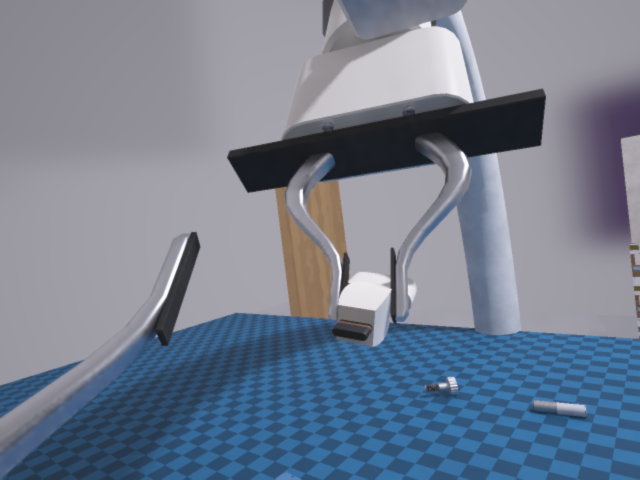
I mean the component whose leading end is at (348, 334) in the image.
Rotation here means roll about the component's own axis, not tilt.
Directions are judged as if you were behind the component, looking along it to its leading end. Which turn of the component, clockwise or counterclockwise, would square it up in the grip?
clockwise

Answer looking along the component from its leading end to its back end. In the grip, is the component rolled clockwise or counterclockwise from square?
clockwise

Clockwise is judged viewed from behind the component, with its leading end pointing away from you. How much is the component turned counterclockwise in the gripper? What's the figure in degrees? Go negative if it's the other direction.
12
